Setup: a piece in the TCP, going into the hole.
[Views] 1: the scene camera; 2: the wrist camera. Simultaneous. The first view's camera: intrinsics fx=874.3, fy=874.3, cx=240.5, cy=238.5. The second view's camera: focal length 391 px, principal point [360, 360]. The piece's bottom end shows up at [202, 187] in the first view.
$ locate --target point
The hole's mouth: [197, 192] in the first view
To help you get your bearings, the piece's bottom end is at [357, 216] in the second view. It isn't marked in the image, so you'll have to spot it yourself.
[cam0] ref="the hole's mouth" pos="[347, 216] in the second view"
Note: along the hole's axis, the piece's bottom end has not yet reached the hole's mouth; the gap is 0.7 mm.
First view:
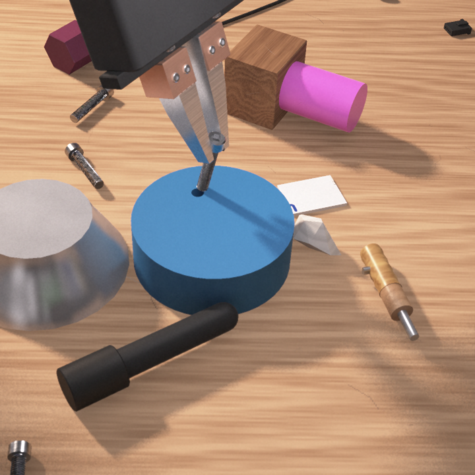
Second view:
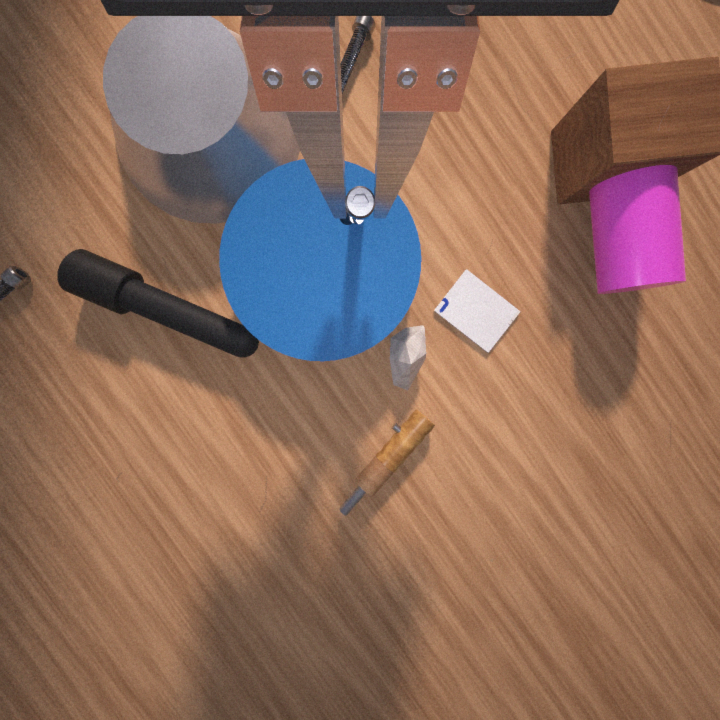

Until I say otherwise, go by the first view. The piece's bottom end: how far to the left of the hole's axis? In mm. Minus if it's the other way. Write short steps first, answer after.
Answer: Lower end at [202, 187], hole at [197, 192]
Gap along the axis ≈ 0.7 mm
Pushed straight in, it lands at [202, 188]
Its miss has a component of 4.5 px right
Scale that way ≈ 1.98 px/mm
Offset = 4.5 / 1.98 = 2.3 mm
Answer: -2.3

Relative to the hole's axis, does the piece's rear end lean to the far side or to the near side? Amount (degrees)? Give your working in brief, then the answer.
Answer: Lower end at [202, 187]
30 mm back along its center line: [214, 145]
If it were straight, that would be at [202, 141]
The difference has a component of 3.5 px to the near side
At about 1.31 px/mm, that's 3.5 / 1.31 = 2.7 mm
Its rear end leans asin(2.7 / 30) = 5° that way, so its lower end points to the far side
Answer: near side, 5 degrees

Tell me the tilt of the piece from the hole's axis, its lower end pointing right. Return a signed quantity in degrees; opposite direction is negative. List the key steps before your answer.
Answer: Lower end at [202, 187]
30 mm back along its center line: [214, 145]
If it were straight, that would be at [202, 141]
The difference has a component of 11.5 px right
At about 2.08 px/mm, that's 11.5 / 2.08 = 5.5 mm
Its rear end leans asin(5.5 / 30) = 11° that way, so its lower end points left
Answer: -11

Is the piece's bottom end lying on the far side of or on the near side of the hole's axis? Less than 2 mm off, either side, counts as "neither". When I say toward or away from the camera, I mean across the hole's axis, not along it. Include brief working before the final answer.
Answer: The first view: lower end at [202, 187], hole at [197, 192]
The second view: lower end at [357, 216], hole at [347, 216]
Let g be the gap along the axis, d the offset away from the first view's camera, and s the offset to the right in the first view
s ≈ 2.3 mm
In the first view it looks 2.6 mm out along the axis: 0.74 g + 0.67 d = 2.6
In the second view it looks 3.8 mm across the axis (right is positive): 0.87 d + 0.5 s = 3.8
Solving: g = 0.8 mm, d = 3.0 mm
Answer: far side
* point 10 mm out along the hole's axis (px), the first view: [197, 177]
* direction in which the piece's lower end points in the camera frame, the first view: [-0.23, 0.63, 0.75]
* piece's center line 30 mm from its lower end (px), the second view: [359, 204]
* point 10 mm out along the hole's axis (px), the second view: [346, 207]
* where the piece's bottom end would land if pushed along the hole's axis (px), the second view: [357, 216]
